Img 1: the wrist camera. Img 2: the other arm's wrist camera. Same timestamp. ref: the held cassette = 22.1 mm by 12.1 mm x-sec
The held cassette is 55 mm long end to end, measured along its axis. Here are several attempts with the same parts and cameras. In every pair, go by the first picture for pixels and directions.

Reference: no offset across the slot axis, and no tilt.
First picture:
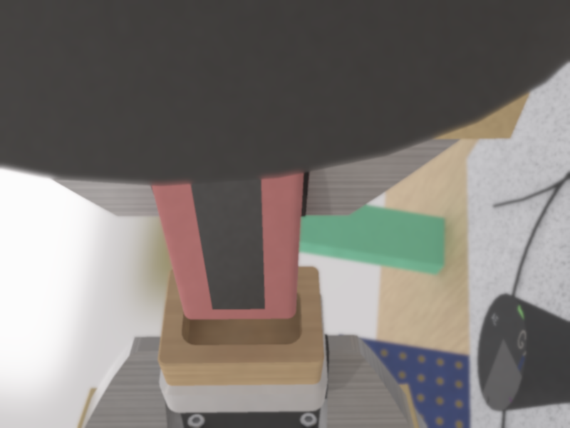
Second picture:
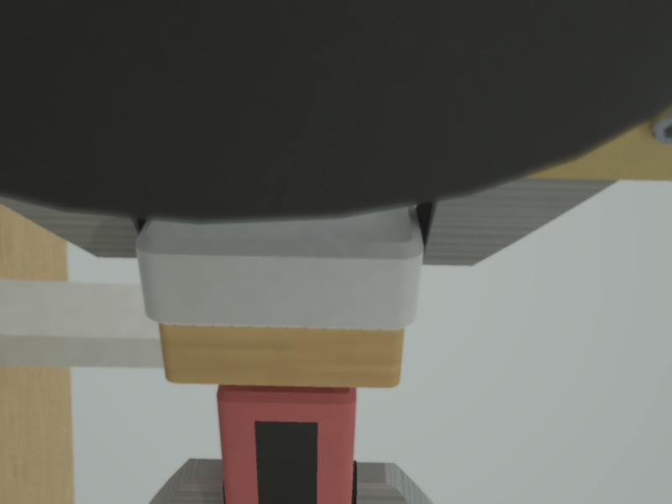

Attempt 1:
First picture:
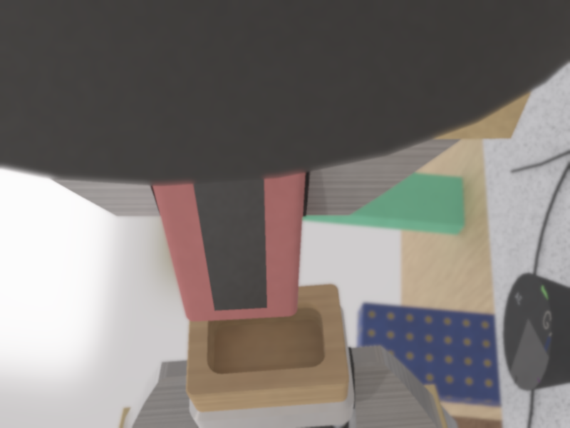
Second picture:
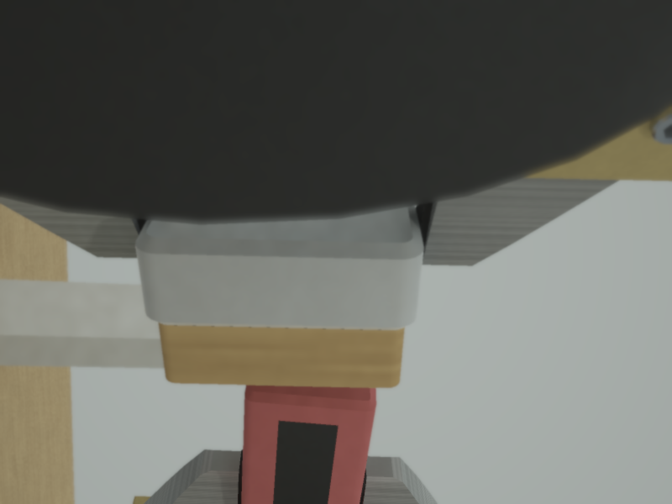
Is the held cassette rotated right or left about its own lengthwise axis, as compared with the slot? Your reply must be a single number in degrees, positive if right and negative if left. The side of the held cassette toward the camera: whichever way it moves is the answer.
1

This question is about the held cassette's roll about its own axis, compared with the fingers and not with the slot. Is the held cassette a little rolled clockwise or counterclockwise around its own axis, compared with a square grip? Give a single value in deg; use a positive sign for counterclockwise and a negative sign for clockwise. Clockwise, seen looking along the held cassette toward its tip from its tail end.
3

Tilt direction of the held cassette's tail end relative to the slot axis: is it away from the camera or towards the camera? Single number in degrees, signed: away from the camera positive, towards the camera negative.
2
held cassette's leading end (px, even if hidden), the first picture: (241, 295)
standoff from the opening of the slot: 11.5 mm

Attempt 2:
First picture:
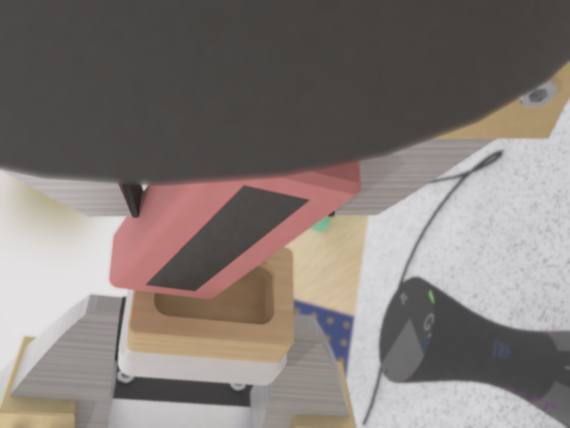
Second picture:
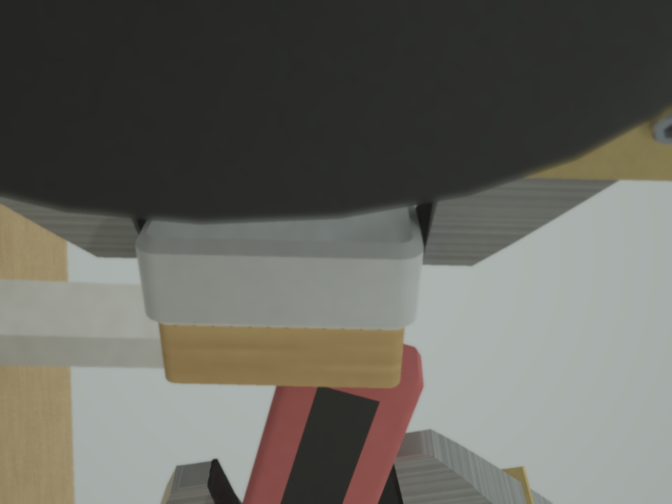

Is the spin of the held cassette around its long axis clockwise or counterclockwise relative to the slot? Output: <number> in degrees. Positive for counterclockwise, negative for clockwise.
4

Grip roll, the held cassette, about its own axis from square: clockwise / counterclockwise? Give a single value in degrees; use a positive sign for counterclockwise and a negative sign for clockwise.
1

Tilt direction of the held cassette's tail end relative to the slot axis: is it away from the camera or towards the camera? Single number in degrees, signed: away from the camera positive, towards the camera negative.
-4
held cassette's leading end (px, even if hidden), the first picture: (164, 266)
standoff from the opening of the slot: 3.0 mm

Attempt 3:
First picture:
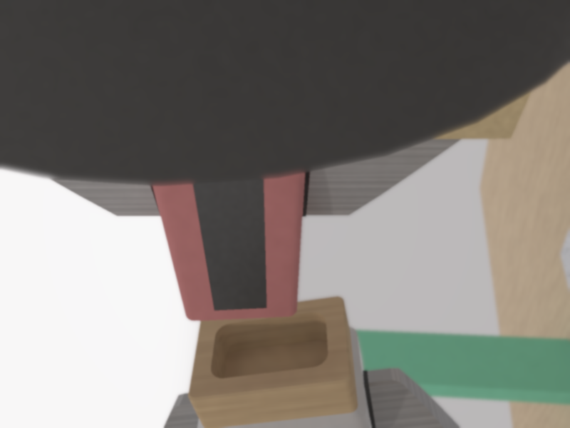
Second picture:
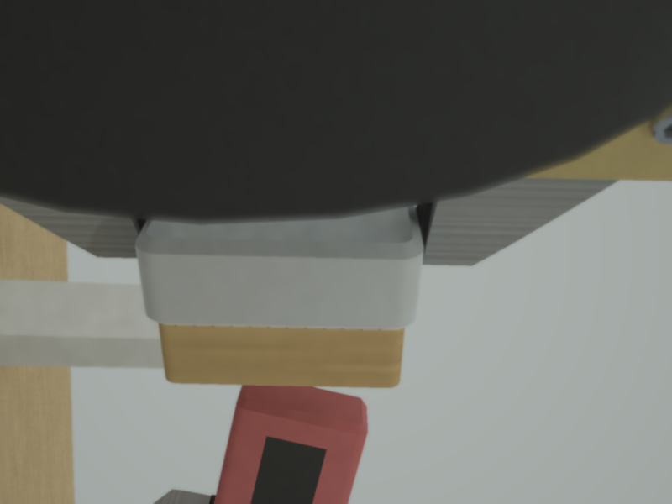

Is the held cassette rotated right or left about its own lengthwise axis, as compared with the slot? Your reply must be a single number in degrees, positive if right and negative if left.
3

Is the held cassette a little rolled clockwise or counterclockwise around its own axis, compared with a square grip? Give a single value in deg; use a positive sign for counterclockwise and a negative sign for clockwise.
3

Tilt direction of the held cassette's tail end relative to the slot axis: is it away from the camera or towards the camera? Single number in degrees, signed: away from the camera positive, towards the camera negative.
-18
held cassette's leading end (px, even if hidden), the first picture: (241, 295)
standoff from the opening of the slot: 14.0 mm
